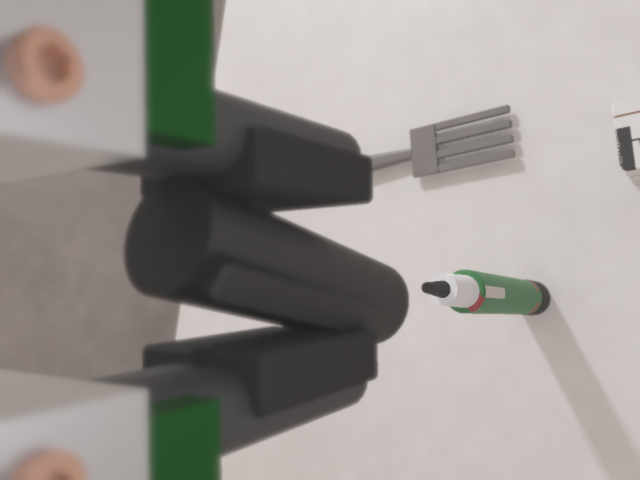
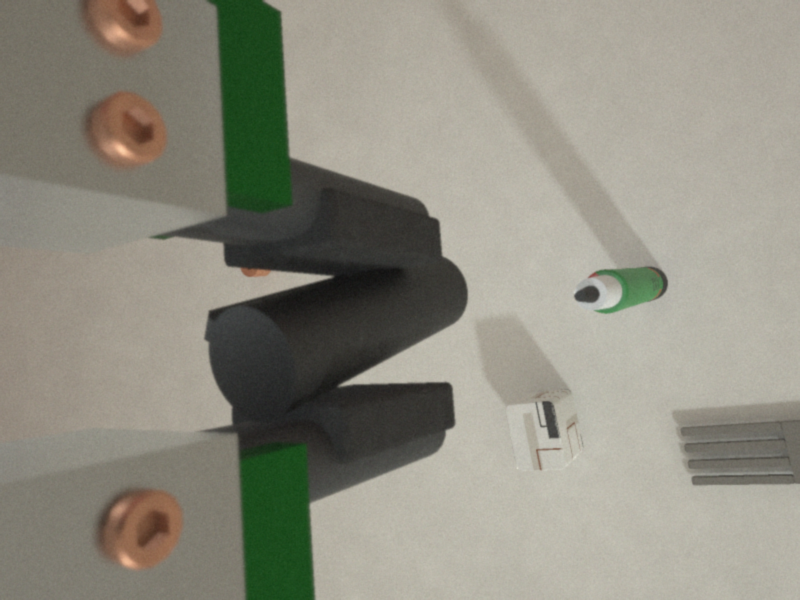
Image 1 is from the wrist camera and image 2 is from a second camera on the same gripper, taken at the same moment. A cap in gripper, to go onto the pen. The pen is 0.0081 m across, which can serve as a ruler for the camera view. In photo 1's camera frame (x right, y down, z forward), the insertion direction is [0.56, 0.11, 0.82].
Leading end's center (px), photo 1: (372, 303)
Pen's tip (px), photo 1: (426, 287)
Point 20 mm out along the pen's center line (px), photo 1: (382, 283)
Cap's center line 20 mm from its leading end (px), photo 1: (292, 276)
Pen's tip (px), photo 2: (579, 296)
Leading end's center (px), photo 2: (434, 291)
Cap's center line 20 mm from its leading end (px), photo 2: (363, 319)
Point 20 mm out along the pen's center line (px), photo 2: (549, 301)
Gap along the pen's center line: 43 mm
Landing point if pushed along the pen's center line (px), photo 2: (528, 283)
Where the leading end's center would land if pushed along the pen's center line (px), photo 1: (475, 307)
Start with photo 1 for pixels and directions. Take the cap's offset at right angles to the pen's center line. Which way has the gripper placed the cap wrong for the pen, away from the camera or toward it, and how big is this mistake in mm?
Toward the camera, 11 mm.
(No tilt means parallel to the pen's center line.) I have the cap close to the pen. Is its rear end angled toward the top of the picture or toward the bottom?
Top
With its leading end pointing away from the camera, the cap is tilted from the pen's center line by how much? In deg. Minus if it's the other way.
-1
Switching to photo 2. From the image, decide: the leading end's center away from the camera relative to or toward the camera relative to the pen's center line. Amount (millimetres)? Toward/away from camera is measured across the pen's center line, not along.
11 mm away
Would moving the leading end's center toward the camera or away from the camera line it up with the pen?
Toward
